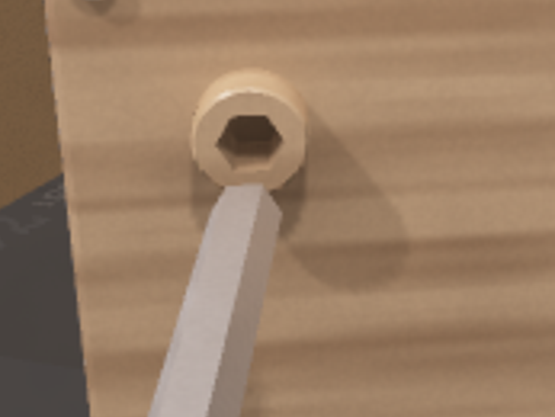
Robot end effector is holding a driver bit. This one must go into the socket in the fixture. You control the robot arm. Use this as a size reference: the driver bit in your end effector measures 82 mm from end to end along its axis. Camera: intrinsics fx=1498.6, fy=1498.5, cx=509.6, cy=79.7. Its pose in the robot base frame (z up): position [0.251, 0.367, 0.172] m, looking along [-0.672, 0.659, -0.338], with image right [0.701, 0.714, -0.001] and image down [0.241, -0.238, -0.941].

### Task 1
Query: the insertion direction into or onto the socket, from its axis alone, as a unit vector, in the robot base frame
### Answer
[-0.80, 0.60, 0.00]

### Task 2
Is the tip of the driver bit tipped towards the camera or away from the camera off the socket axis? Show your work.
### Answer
If it were straight, the driver bit would be seen about 25° from end-on
It's seen about 27° from end-on
Its rear end leans 27 - 25 = 2° away from the camera, so its tip points towards the camera
=> Towards

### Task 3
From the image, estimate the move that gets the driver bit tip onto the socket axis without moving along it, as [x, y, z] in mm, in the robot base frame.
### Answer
[0.0, 0.0, 2.2]

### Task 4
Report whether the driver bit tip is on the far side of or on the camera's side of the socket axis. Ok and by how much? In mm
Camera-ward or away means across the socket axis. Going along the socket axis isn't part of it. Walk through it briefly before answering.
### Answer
Tip at (246, 211), socket at (250, 143)
Gap along the axis ≈ 12.3 mm
Pushed straight in, it lands at (251, 162)
Its miss has a component of 19.0 px away from the camera
Scale that way ≈ 8.74 px/mm
Offset = 19.0 / 8.74 = 2.2 mm
=> Far side, 2.2 mm

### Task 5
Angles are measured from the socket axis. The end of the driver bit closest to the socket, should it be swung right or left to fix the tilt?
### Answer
It should be swung left.

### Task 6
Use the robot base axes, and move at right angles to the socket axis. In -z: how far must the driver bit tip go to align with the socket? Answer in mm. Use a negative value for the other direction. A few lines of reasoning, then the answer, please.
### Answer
Move right ≈ -0.2 mm, along [0.60, 0.79, -0.14]
Move away from the camera ≈ -2.2 mm, along [-0.08, -0.11, -0.99]
z: -0.2 × -0.14 + -2.2 × -0.99 = 2.2 mm
=> -2.2

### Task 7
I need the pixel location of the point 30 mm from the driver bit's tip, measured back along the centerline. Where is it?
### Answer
(203, 378)

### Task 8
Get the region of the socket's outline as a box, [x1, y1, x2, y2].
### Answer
[217, 115, 283, 171]

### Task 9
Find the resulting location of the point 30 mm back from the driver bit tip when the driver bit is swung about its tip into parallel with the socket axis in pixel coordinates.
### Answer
(233, 367)
